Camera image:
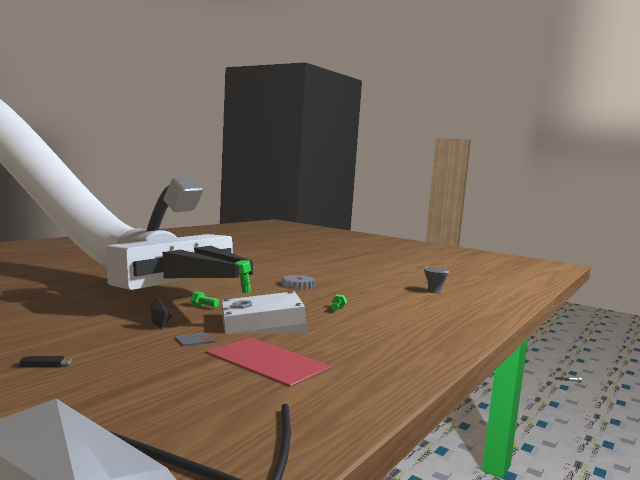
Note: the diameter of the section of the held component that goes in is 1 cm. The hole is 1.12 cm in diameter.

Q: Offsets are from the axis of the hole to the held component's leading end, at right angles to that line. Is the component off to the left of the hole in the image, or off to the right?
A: It's off to the right.
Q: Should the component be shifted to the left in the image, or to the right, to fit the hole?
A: It should be shifted to the left.
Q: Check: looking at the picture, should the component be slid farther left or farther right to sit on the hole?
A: Farther left
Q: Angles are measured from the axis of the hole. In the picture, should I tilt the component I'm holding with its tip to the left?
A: Yes
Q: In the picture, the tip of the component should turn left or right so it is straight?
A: left
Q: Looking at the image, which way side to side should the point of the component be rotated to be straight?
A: Left
